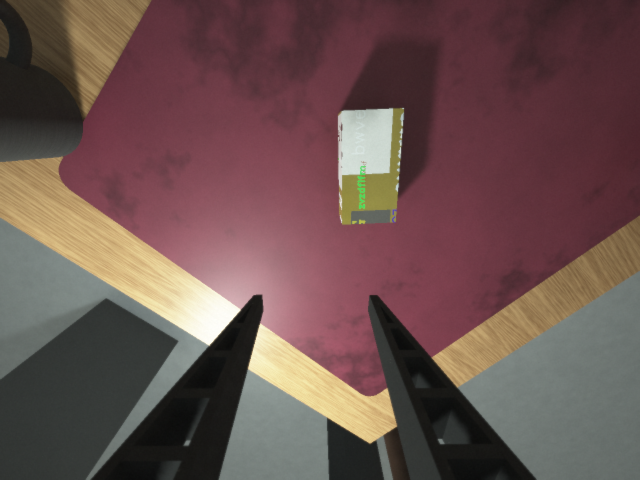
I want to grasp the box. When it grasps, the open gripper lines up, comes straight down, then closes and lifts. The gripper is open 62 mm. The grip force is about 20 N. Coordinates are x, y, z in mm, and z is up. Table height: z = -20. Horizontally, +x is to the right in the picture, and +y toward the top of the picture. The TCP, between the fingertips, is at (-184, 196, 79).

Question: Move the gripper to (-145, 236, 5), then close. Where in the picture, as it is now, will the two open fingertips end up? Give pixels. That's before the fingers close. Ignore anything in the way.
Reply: (326, 204) and (404, 204)

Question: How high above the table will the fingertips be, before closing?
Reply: 25 mm

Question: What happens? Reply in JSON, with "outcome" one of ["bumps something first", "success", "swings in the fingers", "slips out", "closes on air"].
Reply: {"outcome": "success"}

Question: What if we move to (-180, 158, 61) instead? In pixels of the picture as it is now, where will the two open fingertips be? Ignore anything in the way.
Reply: (277, 331) and (365, 331)

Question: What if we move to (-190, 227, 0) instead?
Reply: (271, 213) and (346, 214)

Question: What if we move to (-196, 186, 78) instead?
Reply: (245, 314) and (348, 314)
